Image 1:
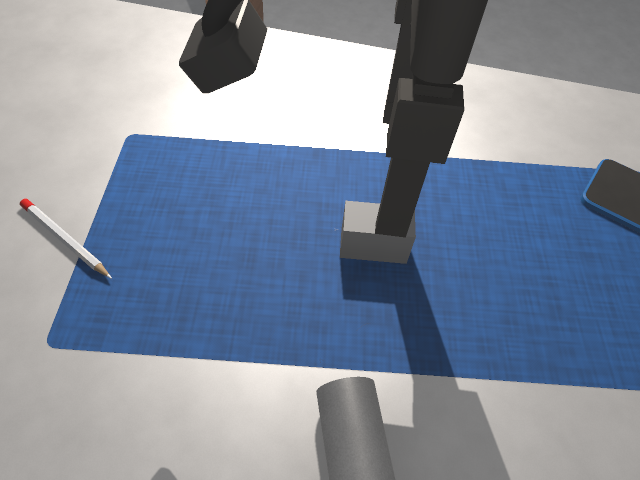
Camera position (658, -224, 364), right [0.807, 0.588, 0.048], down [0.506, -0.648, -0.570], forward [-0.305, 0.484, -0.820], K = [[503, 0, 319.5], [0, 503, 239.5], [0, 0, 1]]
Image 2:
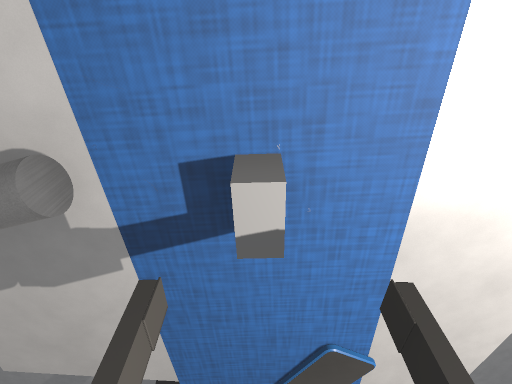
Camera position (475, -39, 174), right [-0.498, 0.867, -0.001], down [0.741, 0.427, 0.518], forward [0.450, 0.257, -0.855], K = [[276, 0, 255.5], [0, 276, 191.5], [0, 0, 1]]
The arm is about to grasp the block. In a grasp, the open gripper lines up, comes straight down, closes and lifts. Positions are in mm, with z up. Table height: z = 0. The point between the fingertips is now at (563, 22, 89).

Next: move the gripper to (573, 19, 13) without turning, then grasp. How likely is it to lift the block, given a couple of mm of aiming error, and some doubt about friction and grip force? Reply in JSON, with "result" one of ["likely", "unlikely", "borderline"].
{"result": "likely"}

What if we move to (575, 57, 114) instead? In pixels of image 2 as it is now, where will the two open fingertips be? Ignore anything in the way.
(214, 382) and (445, 383)

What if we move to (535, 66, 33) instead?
(271, 217) and (432, 218)
